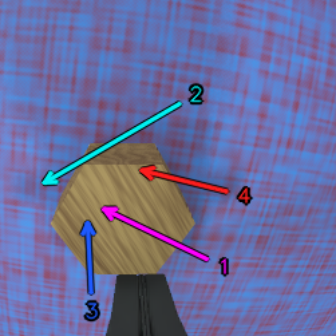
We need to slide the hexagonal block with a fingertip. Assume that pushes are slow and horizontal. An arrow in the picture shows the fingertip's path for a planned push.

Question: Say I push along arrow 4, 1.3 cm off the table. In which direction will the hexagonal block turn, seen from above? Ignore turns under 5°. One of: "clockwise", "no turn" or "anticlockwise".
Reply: anticlockwise
